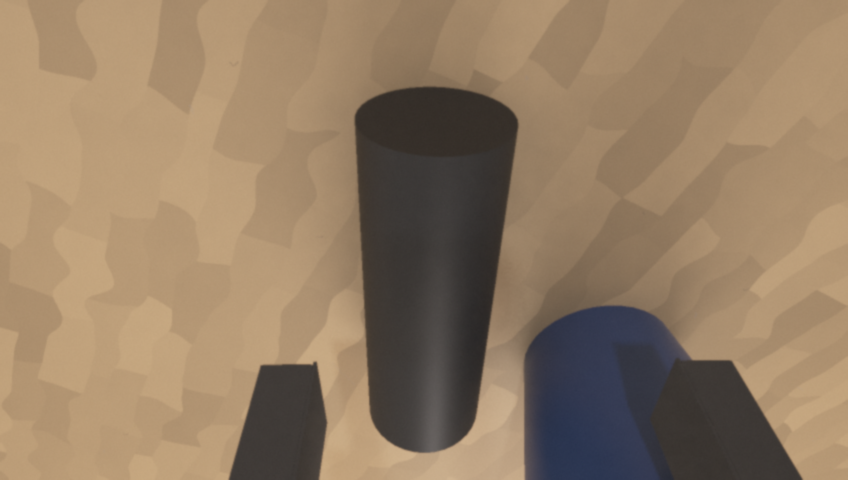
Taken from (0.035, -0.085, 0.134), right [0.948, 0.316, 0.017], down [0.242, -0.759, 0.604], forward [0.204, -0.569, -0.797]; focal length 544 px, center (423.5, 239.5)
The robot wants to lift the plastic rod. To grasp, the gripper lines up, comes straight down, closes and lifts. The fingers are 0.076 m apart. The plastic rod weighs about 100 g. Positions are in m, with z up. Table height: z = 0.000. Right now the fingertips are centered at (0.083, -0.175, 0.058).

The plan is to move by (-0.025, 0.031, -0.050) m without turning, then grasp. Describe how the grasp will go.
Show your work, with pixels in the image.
Open fingertips: (278, 139) and (575, 138)
Their height above the table: 0.007 m
Way in: clear.
The fingers overlap it by 0.030 m from their tips.
Width at the pads: 0.036 m
Once gripped, the pads press on it head-on.
Weight: about 100 g
Center of mass: (428, 290), 0.043 m horizontally from the middle of where it's gripped
The pads can hold that.
Answer: It's held firmly, and lifts cleanly.

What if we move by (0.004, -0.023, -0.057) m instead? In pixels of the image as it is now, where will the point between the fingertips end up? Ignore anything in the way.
(457, 294)
